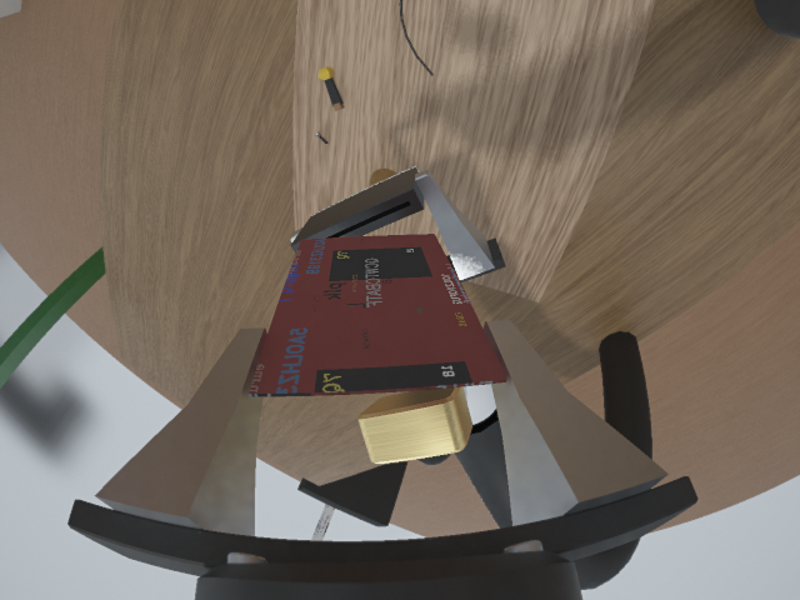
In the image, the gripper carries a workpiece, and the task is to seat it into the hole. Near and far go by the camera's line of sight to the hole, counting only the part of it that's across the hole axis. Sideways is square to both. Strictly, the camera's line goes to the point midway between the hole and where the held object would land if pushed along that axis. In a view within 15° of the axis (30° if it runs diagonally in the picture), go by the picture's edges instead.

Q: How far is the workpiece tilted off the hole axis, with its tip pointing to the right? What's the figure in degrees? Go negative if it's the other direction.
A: -7

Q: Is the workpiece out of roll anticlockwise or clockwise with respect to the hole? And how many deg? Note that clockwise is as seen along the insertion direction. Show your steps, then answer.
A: Across its tip, its midline runs from (304,240) to (431,234)
Matched to the hole, that would run from (314,265) to (425,208)
So it's rolled about 26° clockwise
Final answer: clockwise, 26°

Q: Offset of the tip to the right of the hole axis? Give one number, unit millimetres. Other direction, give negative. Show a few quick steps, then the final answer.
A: Tip at (368,236), hole at (353,227)
Gap along the axis ≈ 13.5 mm
Pushed straight in, it lands at (372,223)
Its miss has a component of 16.4 px to the right
Scale that way ≈ 2.29 px/mm
Offset = 16.4 / 2.29 = 7.2 mm
Final answer: 7.2

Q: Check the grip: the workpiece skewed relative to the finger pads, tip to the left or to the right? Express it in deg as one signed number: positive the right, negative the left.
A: -1

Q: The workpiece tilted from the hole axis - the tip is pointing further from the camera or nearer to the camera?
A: further

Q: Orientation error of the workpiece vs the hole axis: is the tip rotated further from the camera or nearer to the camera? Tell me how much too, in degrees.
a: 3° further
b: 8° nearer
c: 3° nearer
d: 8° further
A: d

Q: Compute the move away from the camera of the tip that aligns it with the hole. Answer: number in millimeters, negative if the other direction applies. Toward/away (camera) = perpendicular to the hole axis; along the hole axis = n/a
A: 5.3

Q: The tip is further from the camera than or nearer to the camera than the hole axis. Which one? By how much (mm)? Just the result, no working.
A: nearer, 5.3 mm

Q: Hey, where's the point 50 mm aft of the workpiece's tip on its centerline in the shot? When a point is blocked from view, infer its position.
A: (372,300)

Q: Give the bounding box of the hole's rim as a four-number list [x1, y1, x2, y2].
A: [302, 200, 410, 253]

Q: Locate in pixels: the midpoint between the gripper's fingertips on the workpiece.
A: (375,334)

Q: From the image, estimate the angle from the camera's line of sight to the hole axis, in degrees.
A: 27°

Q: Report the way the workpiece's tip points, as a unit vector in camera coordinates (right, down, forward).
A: [-0.08, -0.51, 0.86]

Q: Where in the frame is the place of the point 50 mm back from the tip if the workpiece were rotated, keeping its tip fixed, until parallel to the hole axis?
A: (343,312)

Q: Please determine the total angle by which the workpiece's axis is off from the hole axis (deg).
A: 11°
